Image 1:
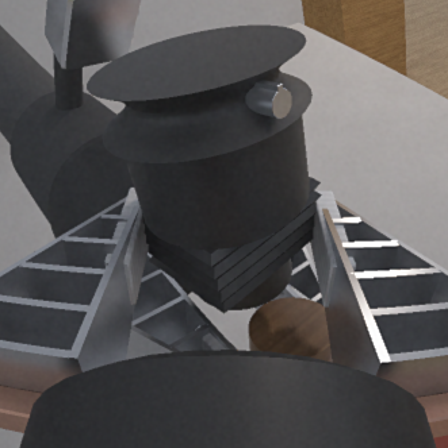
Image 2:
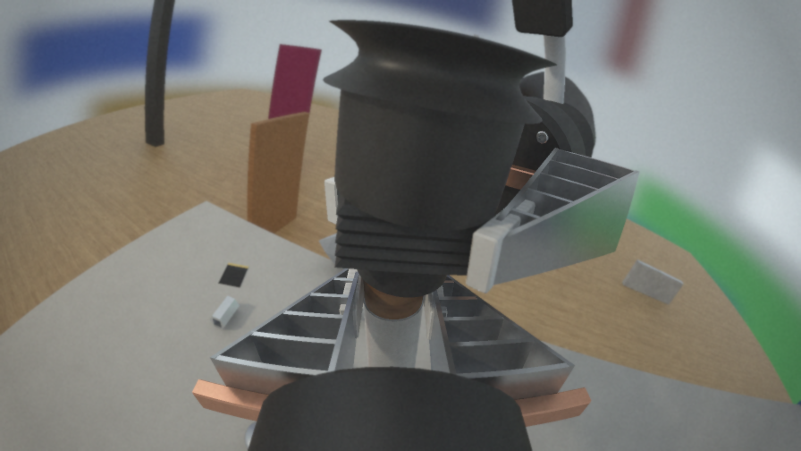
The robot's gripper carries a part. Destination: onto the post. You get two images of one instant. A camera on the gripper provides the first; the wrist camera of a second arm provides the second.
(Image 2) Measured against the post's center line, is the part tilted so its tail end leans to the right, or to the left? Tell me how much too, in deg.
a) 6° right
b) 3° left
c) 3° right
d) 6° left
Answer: a
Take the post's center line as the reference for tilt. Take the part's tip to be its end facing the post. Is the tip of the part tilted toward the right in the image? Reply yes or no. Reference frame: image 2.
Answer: no
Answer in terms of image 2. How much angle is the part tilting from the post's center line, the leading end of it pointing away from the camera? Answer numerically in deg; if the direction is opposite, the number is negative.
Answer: +1
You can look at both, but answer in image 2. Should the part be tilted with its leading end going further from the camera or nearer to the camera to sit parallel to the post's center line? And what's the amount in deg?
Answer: 1° nearer
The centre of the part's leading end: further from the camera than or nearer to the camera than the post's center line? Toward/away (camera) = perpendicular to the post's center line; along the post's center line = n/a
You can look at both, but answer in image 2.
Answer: Nearer
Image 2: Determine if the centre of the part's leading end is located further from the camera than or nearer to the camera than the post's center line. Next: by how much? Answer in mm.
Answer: 18.4 mm nearer
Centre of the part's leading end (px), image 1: x=242, y=274
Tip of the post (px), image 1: x=292, y=326
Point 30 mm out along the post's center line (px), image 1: x=293, y=244
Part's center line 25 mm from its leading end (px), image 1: x=227, y=205
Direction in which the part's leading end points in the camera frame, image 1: [0.15, 0.89, 0.42]
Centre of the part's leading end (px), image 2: x=401, y=263
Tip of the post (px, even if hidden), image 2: x=394, y=253
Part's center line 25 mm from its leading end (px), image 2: x=415, y=193
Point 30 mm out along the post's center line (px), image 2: x=397, y=181
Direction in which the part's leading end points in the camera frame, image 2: [-0.15, 0.82, 0.56]
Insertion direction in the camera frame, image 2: [-0.04, 0.84, 0.54]
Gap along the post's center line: 10.4 mm
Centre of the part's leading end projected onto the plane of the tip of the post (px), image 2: x=400, y=287
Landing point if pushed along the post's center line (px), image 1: x=244, y=299
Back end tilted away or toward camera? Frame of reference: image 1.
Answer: toward
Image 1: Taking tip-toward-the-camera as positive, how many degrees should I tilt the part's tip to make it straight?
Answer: 3 degrees
